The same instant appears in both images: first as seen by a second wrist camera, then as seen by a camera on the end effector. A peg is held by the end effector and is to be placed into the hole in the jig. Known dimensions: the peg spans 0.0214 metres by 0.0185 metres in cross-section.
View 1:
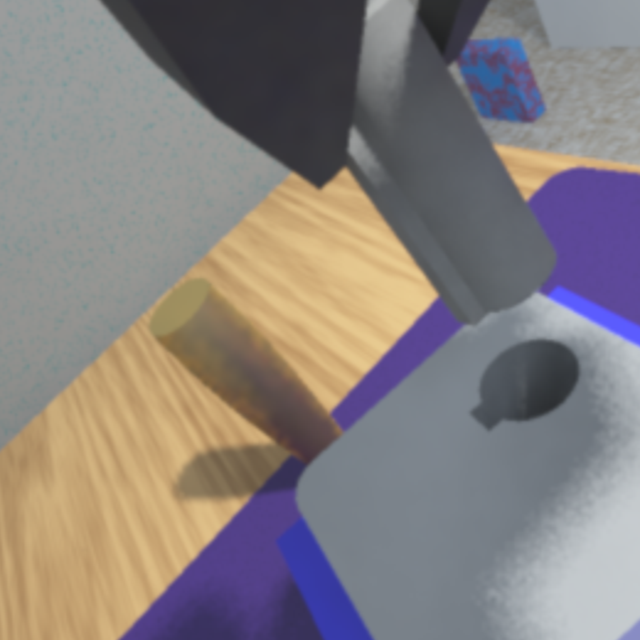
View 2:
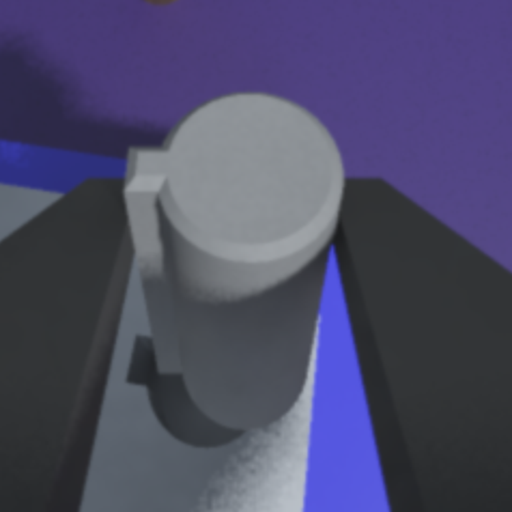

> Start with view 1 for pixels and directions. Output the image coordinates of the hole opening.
[527, 378]

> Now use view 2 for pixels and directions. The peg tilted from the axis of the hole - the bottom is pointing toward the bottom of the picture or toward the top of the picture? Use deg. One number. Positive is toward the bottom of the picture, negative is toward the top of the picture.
11

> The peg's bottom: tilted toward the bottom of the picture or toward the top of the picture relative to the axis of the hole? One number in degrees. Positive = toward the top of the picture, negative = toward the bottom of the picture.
-11

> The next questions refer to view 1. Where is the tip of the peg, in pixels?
[511, 282]

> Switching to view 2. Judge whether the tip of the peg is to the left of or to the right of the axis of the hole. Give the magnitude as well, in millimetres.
6.7 mm right

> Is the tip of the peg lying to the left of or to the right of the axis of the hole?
right

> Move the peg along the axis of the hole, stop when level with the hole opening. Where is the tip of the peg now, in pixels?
[247, 378]

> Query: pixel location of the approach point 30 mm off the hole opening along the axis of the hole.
[195, 342]

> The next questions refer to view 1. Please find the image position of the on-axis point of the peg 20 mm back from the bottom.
[456, 196]

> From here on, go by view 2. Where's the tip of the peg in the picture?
[244, 357]

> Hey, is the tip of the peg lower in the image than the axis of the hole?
yes

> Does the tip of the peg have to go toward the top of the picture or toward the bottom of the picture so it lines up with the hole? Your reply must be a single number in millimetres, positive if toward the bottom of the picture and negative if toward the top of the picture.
-0.9

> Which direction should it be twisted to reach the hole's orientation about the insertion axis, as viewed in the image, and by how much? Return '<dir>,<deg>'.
clockwise,10

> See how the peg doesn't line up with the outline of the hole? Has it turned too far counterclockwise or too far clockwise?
counterclockwise

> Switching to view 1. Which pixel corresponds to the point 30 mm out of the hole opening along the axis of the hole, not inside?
[469, 279]

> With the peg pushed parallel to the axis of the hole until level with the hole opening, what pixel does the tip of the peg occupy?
[550, 356]

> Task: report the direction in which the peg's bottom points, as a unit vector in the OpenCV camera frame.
[0.59, 0.67, 0.45]

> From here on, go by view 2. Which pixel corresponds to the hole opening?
[207, 372]

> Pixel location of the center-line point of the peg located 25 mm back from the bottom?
[246, 283]
